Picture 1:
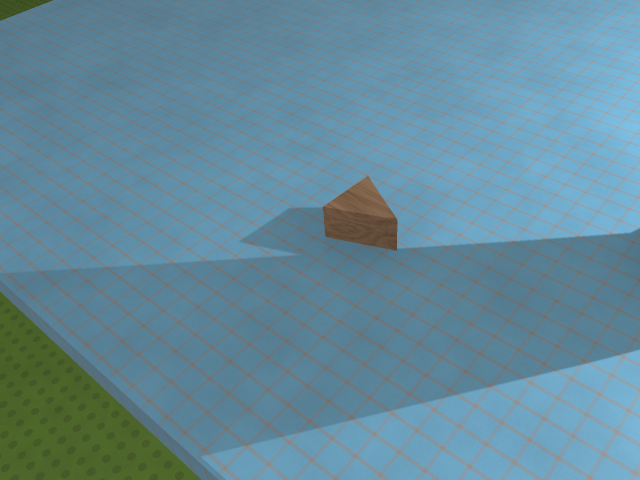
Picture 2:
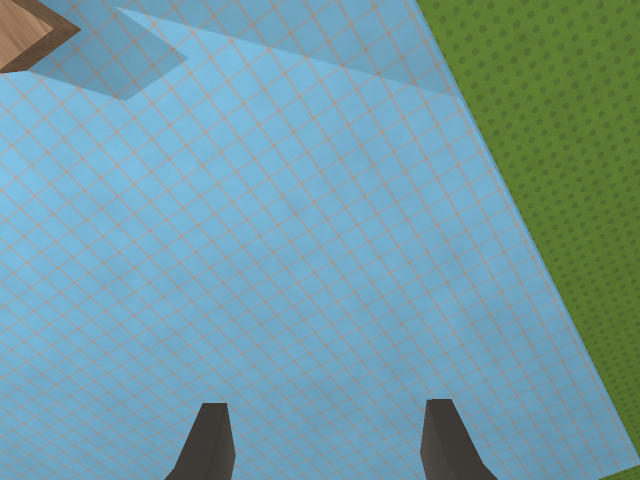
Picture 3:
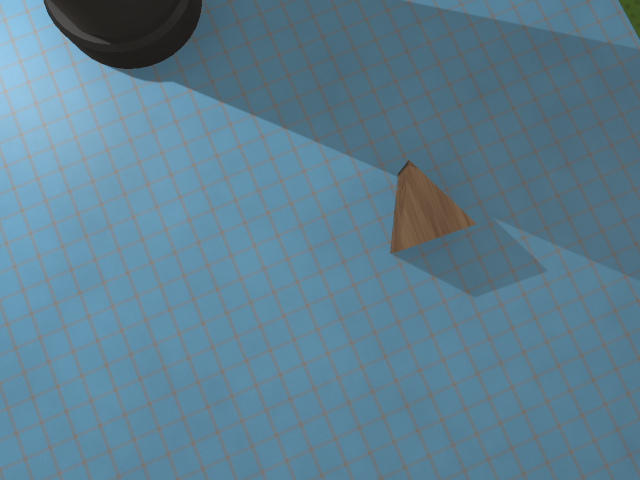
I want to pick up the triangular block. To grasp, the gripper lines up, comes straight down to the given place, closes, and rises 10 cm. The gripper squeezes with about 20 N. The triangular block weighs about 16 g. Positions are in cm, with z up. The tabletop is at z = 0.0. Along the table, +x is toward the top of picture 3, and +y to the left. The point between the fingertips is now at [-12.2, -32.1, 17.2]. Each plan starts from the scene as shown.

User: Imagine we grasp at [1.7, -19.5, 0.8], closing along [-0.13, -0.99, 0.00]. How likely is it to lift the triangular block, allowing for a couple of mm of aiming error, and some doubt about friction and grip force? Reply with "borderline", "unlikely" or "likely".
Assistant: likely

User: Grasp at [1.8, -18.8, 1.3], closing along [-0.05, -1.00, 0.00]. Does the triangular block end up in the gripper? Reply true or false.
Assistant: true

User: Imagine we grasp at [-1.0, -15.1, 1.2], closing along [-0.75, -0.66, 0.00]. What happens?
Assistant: The fingers miss it, and close on air.

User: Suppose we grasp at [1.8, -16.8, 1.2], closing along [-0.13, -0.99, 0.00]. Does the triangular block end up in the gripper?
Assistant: No.

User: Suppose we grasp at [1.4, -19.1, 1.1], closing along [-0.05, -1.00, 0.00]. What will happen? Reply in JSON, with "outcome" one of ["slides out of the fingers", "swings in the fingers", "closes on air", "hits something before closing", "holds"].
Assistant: {"outcome": "holds"}
